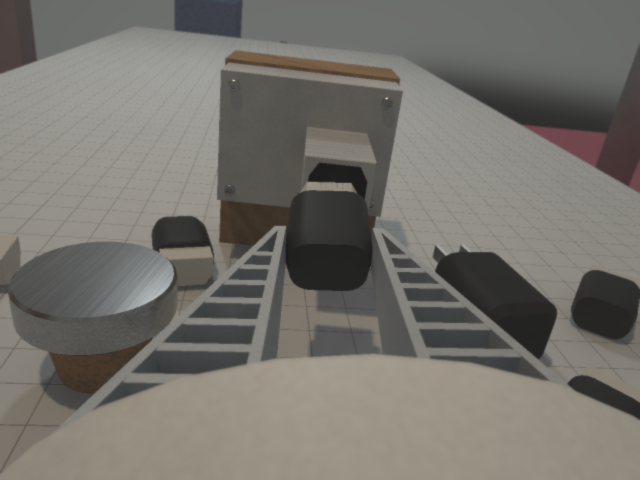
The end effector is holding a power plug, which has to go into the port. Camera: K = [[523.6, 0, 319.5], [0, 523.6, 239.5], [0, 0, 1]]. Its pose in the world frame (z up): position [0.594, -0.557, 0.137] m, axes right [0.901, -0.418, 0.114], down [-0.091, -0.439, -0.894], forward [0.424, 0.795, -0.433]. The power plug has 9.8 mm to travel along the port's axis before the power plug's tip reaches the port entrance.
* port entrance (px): x=337, y=182
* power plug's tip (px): x=328, y=199
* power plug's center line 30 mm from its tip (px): x=328, y=249
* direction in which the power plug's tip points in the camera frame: [0.01, -0.55, 0.84]
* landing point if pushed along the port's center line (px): x=328, y=189
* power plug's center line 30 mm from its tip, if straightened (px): x=330, y=238
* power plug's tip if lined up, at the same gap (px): x=338, y=192

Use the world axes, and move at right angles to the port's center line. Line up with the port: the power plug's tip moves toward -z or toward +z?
+z

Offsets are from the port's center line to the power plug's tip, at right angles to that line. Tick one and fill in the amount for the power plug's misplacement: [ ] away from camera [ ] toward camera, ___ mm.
Away from camera, 2.2 mm

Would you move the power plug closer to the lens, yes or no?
Yes

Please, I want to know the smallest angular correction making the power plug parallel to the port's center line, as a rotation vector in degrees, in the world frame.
[-7, 3, 0]

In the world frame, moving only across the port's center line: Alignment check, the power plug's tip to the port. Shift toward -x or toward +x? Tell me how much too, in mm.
+x, 2.8 mm

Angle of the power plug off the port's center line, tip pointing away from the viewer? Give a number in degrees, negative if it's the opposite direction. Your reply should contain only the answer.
-7

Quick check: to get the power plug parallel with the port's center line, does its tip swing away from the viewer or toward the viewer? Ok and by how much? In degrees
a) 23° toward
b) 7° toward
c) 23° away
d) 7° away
d

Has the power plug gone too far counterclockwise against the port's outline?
Yes

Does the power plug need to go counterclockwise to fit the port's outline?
No
